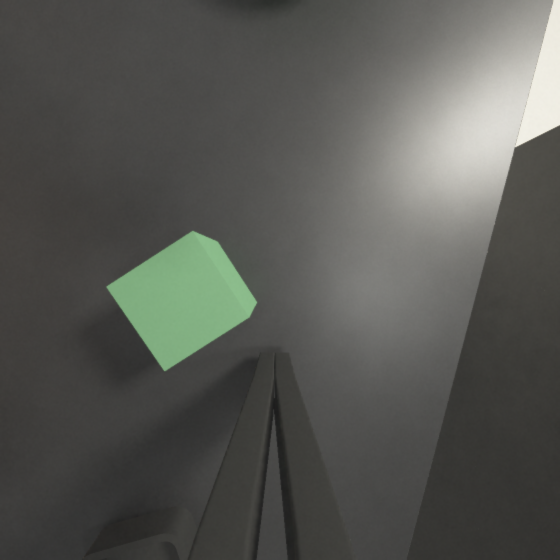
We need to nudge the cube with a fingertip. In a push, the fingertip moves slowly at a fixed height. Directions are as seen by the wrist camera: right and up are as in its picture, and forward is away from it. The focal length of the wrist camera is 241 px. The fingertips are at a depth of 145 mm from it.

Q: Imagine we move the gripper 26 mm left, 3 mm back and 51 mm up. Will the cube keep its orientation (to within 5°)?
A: No.

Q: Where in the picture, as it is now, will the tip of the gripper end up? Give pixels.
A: [230, 284]

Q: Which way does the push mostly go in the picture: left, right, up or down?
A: up

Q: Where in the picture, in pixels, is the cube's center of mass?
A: [195, 295]
